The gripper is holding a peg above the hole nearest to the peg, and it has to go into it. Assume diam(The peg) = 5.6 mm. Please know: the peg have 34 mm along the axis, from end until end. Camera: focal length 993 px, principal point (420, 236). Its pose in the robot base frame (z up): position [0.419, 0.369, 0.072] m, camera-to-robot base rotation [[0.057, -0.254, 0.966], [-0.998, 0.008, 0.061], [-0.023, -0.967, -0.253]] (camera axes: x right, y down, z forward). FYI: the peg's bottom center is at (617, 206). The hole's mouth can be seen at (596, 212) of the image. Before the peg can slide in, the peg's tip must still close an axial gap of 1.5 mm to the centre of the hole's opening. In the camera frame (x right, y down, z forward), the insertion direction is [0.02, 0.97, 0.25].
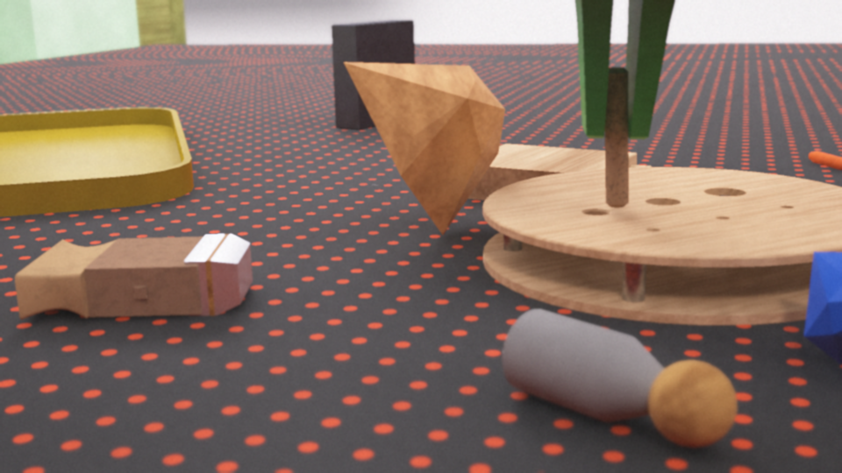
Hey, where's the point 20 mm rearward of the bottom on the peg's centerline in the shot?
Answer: (616, 125)

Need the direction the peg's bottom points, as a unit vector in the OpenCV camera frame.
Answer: [0.06, 0.96, 0.27]

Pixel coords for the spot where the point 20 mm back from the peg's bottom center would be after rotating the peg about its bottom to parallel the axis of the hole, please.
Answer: (619, 125)

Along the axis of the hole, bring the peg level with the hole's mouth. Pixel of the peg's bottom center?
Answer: (617, 211)

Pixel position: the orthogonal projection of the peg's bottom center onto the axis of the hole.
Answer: (596, 206)

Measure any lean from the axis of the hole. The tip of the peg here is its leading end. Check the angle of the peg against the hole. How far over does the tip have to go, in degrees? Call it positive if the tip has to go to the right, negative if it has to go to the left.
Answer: -2°

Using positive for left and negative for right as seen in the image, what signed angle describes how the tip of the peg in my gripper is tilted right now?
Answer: -2°

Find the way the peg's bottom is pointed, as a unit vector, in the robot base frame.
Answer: [0.03, -0.04, -1.00]

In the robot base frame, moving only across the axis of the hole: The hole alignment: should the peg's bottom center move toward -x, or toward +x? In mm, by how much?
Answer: 0.1 mm +x

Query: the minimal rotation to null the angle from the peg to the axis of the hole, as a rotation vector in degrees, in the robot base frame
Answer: [2, 1, 0]

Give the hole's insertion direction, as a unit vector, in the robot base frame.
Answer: [0.00, 0.00, -1.00]

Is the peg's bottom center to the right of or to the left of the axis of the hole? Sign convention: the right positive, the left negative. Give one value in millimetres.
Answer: 5.0
